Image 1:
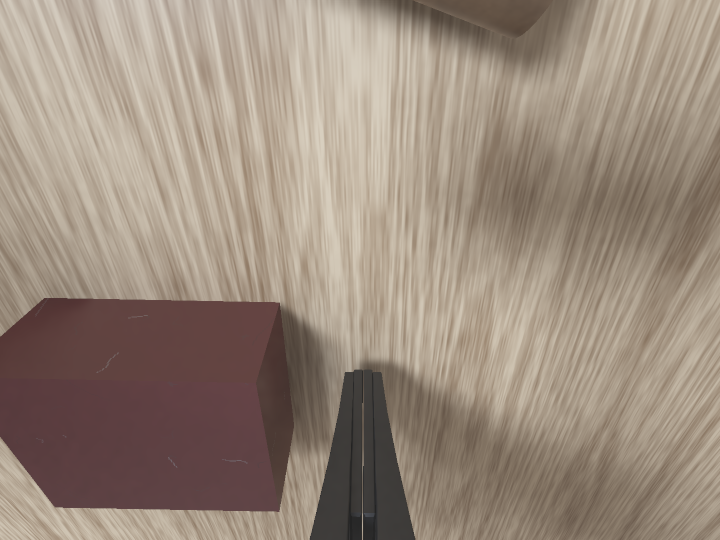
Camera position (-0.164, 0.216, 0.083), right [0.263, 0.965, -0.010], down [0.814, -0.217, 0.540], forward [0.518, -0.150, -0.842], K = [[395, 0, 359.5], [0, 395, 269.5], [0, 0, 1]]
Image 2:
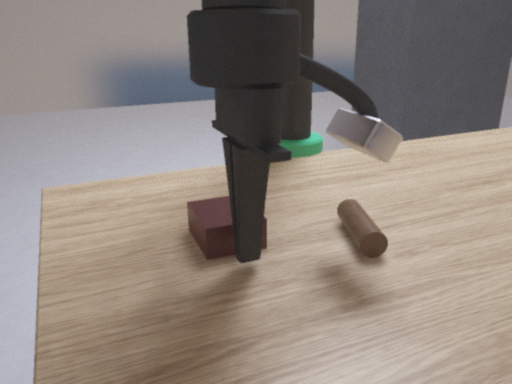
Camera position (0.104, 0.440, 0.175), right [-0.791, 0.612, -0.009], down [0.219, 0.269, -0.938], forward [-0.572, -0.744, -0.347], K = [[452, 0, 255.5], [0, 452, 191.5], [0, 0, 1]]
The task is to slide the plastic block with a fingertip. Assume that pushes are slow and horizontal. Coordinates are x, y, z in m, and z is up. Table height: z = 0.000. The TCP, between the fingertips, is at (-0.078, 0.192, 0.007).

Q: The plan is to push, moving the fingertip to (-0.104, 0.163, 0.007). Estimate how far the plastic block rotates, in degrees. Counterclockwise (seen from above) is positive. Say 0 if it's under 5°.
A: 16
